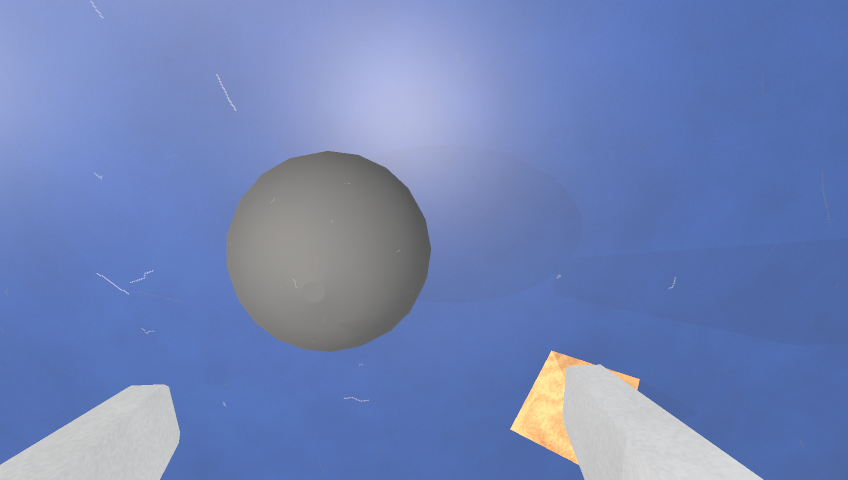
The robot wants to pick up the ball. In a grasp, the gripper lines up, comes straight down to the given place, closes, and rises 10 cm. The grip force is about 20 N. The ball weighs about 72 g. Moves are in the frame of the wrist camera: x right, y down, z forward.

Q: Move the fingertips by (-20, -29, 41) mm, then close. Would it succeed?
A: Yes

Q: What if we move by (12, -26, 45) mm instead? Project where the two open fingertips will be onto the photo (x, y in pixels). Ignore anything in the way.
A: (294, 270) and (556, 260)

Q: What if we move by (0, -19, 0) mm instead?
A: (174, 319) and (564, 303)

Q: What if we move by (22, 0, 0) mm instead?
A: (279, 410) and (666, 392)

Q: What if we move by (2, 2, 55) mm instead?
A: (273, 352) and (519, 341)

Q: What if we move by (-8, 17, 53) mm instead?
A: (239, 401) and (488, 390)

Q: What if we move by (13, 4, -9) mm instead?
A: (216, 448) and (647, 427)

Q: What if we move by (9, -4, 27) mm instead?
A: (262, 357) and (565, 343)
